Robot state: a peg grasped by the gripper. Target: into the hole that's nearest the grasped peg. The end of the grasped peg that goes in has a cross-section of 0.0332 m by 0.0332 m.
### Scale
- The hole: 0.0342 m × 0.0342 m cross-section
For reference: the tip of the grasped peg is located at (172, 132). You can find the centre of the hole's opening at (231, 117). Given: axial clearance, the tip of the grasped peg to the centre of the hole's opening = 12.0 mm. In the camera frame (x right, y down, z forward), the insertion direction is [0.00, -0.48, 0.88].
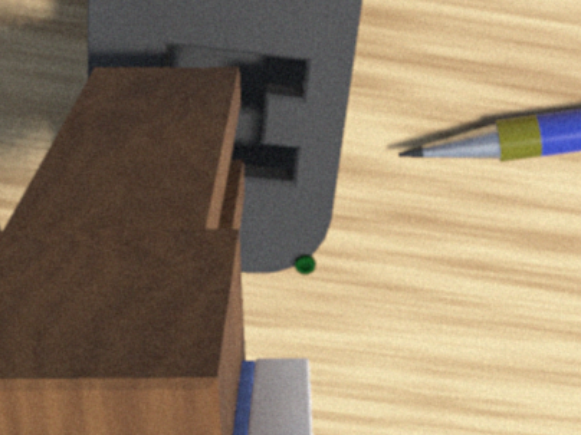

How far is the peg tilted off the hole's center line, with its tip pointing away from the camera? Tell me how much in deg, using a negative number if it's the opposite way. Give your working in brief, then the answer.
If it were straight, the peg would be seen about 28° from end-on
It's seen about 26° from end-on
Its rear end leans 28 - 26 = 2° toward the camera, so its tip points away from the camera
Final answer: 2

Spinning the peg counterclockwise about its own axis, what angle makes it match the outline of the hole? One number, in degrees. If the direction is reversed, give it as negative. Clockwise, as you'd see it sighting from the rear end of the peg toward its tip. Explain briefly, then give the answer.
Across its tip, its midline runs from (102, 132) to (241, 132)
Matched to the hole, that would run from (102, 125) to (241, 139)
So it's rolled about 7° counterclockwise
Final answer: -7

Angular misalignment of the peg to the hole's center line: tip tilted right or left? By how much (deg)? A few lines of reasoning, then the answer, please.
Tip at (172, 132)
50 mm back along its center line: (137, 241)
If it were straight, that would be at (135, 245)
The difference has a component of 0.6 px right
At about 5.24 px/mm, that's 0.6 / 5.24 = 0.1 mm
Its rear end leans asin(0.1 / 50) = 0° that way
Final answer: 0 degrees

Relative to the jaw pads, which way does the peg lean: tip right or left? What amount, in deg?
Left, 1 degree

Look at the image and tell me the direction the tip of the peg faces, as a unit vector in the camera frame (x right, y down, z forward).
[-0.01, -0.46, 0.89]

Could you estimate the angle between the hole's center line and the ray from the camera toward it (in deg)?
26 degrees

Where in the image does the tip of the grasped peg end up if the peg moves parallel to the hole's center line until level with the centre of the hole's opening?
(179, 111)
